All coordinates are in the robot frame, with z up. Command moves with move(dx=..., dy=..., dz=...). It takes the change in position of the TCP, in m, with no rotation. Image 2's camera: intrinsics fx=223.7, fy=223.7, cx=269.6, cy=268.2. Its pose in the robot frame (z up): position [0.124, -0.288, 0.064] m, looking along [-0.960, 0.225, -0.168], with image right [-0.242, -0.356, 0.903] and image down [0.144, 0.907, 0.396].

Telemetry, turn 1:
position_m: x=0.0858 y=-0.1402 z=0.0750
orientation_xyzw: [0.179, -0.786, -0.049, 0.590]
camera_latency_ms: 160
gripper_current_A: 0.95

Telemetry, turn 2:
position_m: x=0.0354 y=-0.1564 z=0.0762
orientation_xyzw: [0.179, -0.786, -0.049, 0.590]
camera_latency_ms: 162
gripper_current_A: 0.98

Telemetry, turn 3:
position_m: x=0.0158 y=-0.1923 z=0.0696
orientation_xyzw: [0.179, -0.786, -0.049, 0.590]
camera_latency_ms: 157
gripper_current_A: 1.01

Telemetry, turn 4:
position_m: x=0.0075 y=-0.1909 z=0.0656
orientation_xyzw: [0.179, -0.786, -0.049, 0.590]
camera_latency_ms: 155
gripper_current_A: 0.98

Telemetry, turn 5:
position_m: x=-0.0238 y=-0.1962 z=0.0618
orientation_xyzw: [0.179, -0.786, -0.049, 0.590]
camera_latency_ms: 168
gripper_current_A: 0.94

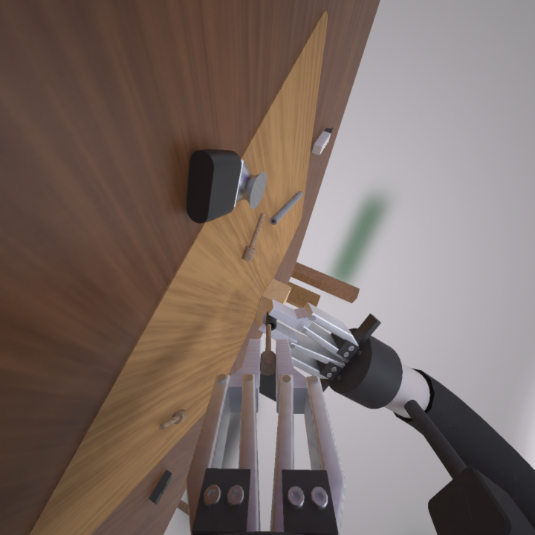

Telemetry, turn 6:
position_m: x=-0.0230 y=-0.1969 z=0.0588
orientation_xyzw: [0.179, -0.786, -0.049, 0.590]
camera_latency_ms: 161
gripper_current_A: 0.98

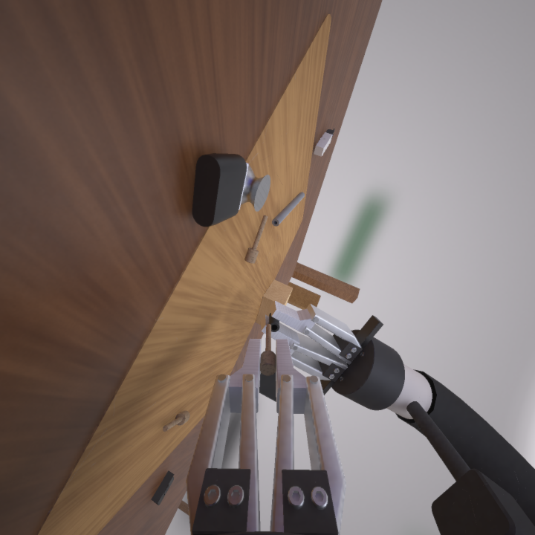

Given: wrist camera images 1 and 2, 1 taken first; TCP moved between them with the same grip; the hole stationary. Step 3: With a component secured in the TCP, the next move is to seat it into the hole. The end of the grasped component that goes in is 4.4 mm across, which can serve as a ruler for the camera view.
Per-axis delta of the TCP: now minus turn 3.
x=-0.0388 y=-0.0046 z=-0.0108
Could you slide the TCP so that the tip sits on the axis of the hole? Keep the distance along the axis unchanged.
move(dx=-0.0018, dy=0.0054, dz=0.0068)
